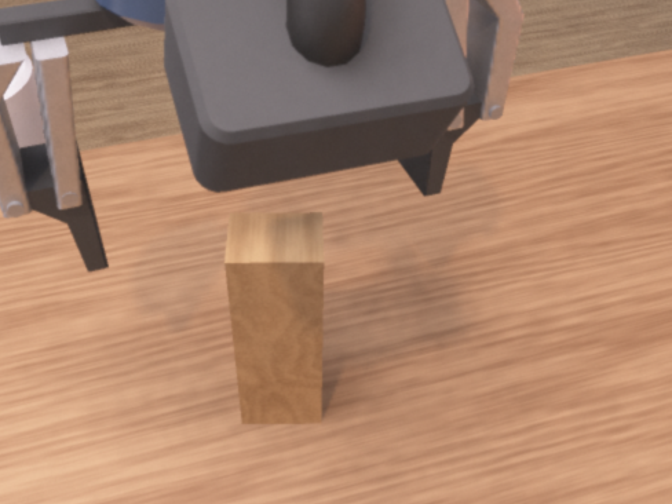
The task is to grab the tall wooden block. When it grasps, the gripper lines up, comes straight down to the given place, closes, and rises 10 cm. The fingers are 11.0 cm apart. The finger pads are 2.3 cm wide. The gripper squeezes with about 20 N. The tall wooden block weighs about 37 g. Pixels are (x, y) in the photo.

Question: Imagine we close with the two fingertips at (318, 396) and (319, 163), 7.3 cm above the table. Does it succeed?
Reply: Yes.
